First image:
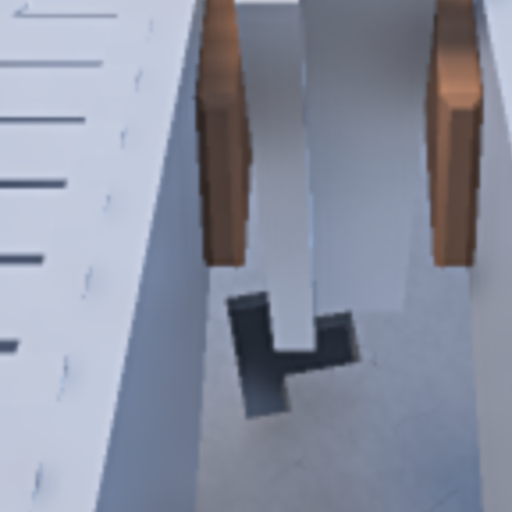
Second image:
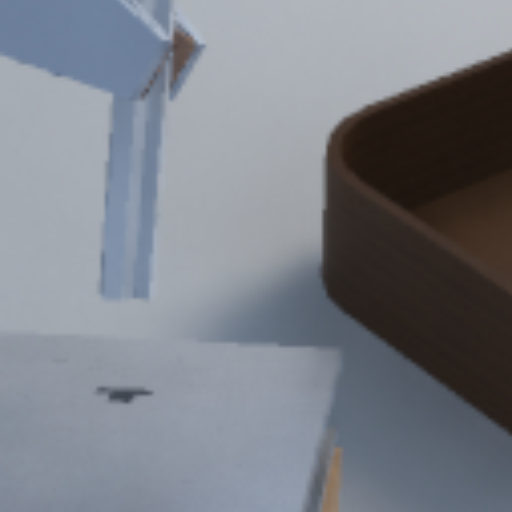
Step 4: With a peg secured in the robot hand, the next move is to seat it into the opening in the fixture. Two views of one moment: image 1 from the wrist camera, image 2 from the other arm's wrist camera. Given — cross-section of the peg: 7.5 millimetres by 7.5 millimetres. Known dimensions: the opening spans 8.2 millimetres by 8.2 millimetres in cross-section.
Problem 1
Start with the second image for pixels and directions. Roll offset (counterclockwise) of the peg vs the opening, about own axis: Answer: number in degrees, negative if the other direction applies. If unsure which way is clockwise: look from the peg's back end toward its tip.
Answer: -11.5
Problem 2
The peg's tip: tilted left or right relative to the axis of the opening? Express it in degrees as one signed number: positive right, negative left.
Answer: -2.6
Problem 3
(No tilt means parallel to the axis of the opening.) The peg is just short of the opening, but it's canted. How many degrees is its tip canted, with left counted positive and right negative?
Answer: +2.6°
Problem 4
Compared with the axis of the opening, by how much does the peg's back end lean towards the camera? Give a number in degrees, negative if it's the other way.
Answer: -4.5
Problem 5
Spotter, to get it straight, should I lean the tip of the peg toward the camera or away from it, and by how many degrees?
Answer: Away from the camera, 4.5°
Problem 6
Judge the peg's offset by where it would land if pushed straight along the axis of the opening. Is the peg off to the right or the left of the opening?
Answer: It's off to the left.
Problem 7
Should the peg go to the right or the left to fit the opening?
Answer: It should go to the right.
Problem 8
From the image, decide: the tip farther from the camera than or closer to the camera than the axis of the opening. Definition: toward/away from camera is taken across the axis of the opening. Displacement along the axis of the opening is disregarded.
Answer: closer
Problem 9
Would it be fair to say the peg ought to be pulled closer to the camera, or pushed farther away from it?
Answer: pushed
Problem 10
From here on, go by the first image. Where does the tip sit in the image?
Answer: (339, 287)
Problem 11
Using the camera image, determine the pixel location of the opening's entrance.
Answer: (296, 347)
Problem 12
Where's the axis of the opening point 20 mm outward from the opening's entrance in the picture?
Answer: (320, 255)
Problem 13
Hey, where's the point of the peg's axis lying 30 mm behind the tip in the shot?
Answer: (339, 81)
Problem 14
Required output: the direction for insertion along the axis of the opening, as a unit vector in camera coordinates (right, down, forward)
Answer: [-0.09, 0.46, 0.88]
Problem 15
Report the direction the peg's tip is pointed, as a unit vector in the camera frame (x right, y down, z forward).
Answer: [0.00, 0.48, 0.88]
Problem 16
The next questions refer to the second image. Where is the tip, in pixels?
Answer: (120, 298)
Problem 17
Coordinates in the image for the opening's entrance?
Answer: (122, 395)
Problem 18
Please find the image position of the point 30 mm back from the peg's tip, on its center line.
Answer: (136, 76)
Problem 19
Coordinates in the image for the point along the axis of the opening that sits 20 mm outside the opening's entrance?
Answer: (125, 255)
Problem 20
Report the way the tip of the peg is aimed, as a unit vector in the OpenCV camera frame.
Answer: [-0.06, 0.95, 0.29]
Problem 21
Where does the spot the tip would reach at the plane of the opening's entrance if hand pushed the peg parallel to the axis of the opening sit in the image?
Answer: (117, 397)
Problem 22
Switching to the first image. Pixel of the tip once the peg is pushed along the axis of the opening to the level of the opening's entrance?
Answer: (320, 349)
